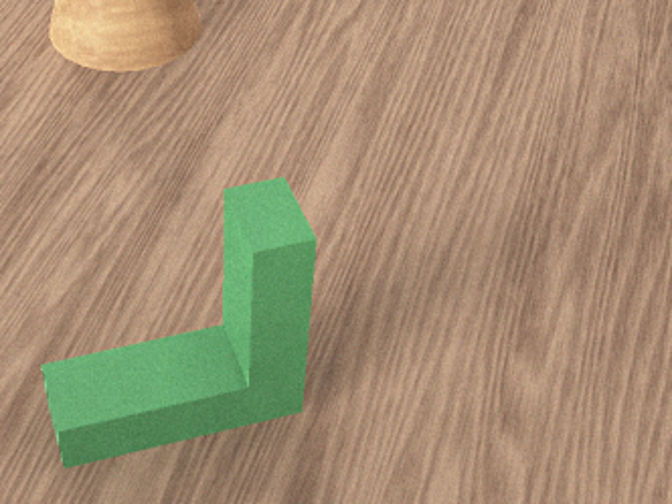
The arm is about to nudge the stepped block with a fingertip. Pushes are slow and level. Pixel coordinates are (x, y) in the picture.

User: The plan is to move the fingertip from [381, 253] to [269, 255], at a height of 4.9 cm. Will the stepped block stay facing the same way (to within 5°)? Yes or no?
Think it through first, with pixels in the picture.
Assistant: In the picture, it goes mostly left.
The center of mass is at [210, 347]. Projected to the push's height, it's at [209, 285].
The push's line passes above the center of mass.
Pushing left, above the center of mass, turns it counterclockwise.
Answer: No
